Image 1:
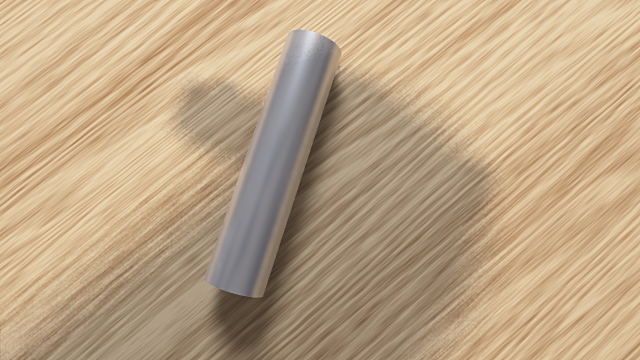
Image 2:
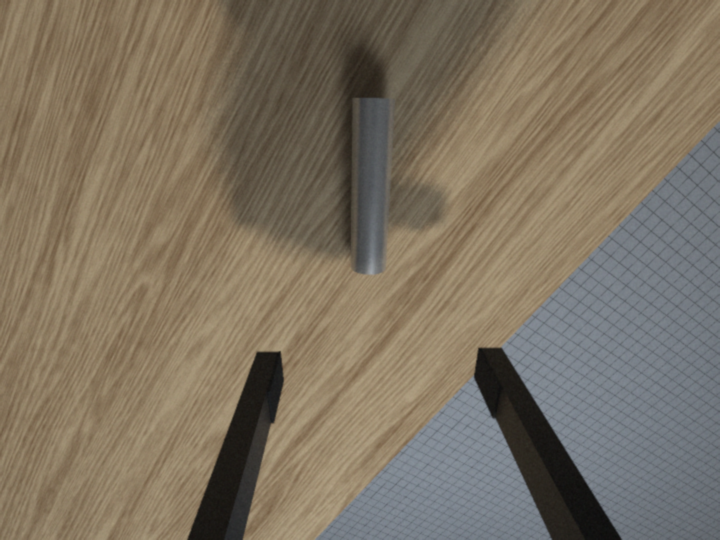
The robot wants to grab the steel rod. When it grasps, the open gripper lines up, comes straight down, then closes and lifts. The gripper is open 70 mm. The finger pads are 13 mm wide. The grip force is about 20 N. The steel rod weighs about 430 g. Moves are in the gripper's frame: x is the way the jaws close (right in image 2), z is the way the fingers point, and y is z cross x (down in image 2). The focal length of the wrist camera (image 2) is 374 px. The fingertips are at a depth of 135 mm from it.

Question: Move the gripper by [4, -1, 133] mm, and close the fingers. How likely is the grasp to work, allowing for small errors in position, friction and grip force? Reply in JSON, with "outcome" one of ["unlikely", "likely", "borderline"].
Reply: {"outcome": "borderline"}

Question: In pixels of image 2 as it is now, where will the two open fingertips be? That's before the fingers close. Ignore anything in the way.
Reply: [319, 239] and [421, 238]

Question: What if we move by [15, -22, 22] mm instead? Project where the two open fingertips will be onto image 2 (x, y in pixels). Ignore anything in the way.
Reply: [326, 284] and [504, 282]

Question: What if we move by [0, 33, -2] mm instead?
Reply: [289, 436] and [466, 432]

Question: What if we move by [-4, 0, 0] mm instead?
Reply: [272, 366] and [465, 362]

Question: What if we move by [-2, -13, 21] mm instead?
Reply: [284, 304] and [459, 302]

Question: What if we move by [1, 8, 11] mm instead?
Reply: [290, 364] and [465, 361]

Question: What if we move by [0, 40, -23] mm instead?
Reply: [281, 502] and [482, 497]

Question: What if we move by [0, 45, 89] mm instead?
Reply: [311, 333] and [423, 331]

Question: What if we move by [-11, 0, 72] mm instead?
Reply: [284, 280] and [414, 278]
